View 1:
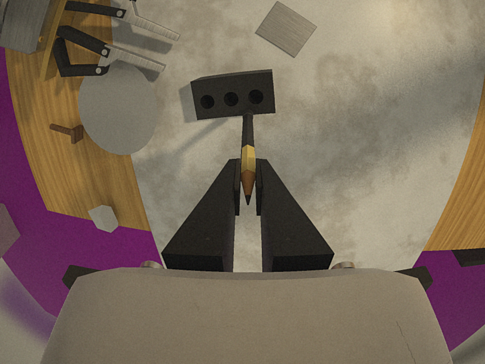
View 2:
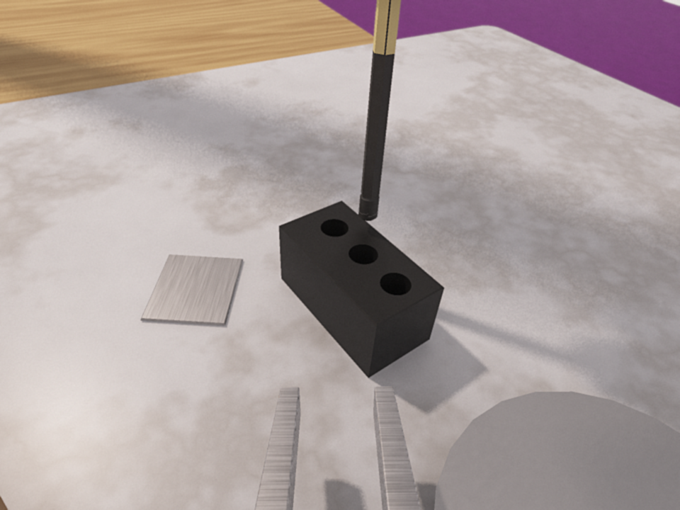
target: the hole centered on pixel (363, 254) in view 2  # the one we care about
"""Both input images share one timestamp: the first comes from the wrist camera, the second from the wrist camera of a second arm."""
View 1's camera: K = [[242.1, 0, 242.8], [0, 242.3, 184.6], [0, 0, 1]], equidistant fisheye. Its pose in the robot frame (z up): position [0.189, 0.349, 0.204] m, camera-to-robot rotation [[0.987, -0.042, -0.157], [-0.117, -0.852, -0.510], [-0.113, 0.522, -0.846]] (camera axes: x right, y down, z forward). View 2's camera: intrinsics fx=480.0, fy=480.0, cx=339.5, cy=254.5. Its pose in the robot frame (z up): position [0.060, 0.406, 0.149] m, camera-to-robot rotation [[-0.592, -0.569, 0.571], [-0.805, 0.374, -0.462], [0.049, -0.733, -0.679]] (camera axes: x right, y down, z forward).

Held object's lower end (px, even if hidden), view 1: (247, 113)
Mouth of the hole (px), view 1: (231, 99)
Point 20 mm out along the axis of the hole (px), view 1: (226, 105)
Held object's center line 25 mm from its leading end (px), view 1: (247, 125)
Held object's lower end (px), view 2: (367, 217)
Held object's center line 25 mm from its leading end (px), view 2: (373, 157)
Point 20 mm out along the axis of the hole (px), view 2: (368, 210)
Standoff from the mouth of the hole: 4.8 mm
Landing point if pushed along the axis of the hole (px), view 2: (366, 226)
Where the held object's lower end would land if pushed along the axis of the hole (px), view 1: (248, 111)

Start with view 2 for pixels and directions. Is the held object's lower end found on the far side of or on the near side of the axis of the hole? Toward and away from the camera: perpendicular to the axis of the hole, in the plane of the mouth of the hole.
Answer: Far side

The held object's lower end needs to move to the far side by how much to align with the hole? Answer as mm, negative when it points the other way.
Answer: -15.9

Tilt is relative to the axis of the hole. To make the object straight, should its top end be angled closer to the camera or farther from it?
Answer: It should be angled closer to the camera.
